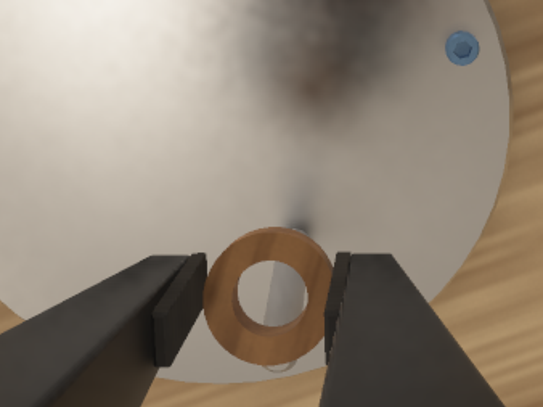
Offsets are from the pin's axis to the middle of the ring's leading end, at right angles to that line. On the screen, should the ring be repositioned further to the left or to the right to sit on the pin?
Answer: It should be repositioned further to the right.
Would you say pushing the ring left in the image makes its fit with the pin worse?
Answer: Yes
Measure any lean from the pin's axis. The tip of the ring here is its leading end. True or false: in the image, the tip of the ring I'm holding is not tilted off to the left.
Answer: True
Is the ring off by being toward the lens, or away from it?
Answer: Toward the lens, 14 mm.
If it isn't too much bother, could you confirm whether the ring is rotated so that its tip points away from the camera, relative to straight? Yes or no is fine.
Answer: Yes
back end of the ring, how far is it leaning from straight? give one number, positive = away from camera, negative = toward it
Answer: -20°
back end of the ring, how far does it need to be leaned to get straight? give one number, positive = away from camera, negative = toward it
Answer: +20°
